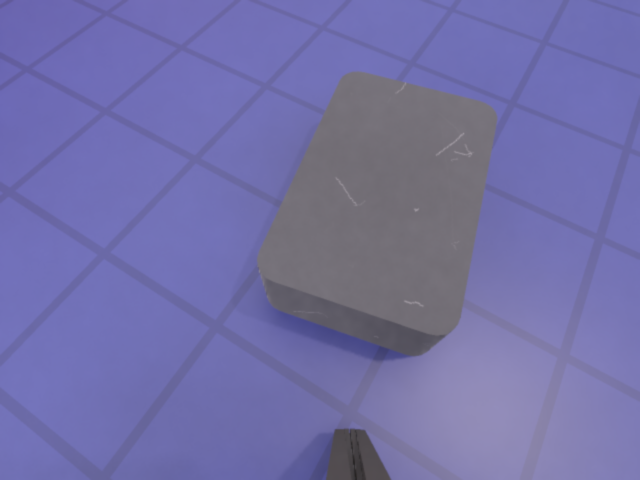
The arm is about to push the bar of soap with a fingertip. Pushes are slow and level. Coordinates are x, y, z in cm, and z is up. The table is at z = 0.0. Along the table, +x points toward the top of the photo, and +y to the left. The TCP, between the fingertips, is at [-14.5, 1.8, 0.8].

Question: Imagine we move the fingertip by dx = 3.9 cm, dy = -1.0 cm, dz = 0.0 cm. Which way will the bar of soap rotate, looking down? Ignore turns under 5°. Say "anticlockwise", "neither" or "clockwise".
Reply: neither

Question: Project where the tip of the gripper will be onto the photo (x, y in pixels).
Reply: [376, 301]

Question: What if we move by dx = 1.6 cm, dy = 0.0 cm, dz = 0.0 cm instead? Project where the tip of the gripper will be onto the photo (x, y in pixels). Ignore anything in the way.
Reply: [347, 373]
